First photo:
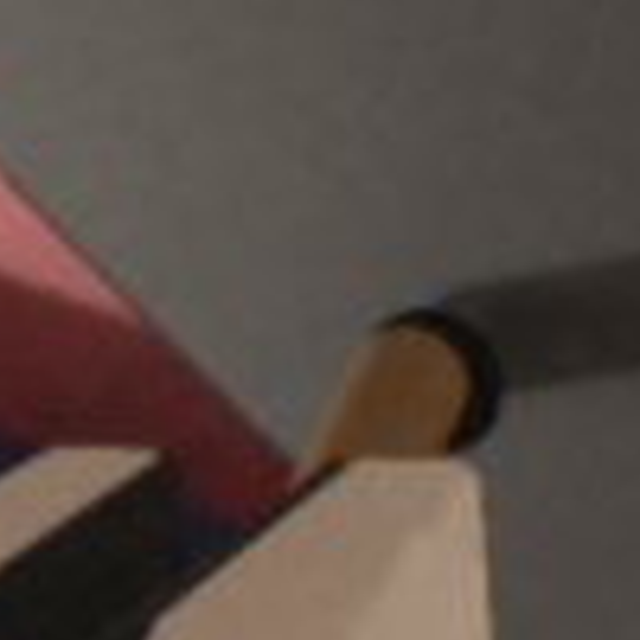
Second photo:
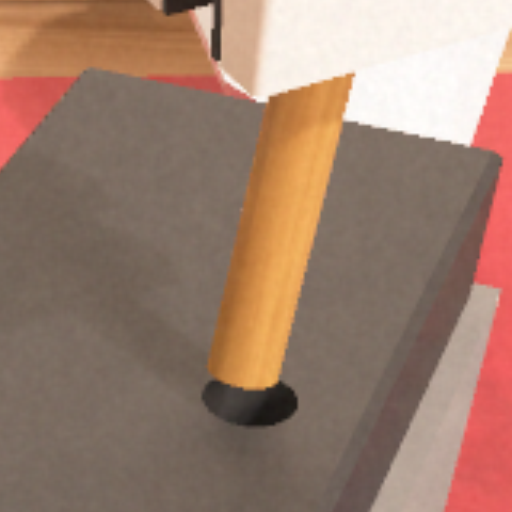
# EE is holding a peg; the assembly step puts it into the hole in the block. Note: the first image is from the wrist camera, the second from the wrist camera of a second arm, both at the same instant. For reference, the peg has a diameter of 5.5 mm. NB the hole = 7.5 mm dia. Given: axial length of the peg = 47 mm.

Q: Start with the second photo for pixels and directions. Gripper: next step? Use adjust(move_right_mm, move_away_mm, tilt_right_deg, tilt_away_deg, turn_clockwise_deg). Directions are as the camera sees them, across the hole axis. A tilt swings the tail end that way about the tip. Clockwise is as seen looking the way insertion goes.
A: adjust(0.9, 0.6, -5, -9, 0)
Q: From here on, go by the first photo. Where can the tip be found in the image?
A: [410, 379]
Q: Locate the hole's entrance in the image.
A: [431, 382]
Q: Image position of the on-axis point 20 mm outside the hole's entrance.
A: [272, 545]
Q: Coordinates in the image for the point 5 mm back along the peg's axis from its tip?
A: [384, 433]
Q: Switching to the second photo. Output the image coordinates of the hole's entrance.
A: [250, 399]
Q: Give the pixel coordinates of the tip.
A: [242, 372]
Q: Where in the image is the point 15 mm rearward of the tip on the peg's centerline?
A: [289, 174]
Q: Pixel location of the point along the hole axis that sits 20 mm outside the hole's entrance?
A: [288, 150]
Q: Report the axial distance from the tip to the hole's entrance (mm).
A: 2.6 mm
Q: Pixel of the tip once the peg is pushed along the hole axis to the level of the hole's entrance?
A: [237, 402]
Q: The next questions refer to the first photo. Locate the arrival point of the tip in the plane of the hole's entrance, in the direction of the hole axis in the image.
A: [429, 360]
